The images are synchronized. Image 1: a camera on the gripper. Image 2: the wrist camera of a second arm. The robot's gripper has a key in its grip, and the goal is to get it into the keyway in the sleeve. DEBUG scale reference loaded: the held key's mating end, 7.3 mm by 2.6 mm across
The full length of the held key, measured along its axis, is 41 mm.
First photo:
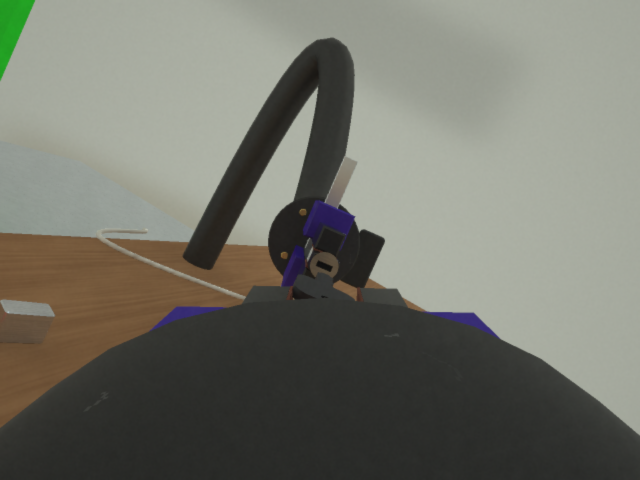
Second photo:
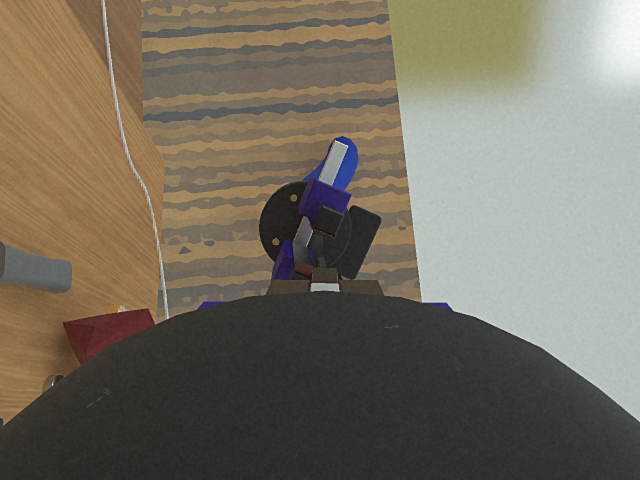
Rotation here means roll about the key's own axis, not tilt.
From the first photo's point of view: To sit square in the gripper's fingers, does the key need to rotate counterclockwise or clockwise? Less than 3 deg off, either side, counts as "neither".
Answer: counterclockwise
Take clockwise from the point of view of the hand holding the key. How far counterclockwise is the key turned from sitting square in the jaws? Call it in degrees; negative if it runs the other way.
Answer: -23.4
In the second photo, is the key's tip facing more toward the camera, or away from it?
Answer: toward
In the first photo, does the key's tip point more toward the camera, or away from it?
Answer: away
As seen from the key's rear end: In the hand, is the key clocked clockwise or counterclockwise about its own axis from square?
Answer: clockwise
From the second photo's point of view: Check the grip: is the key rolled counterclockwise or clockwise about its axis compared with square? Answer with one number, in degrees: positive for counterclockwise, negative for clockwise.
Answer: 23.4
